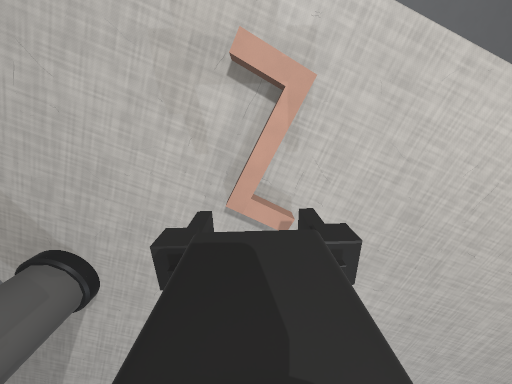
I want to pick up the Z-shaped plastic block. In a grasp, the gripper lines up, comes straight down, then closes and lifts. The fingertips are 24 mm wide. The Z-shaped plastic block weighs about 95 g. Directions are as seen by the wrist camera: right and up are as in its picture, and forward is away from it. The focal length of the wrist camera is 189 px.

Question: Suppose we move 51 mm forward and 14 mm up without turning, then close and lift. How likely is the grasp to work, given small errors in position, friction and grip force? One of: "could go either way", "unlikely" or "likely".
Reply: could go either way
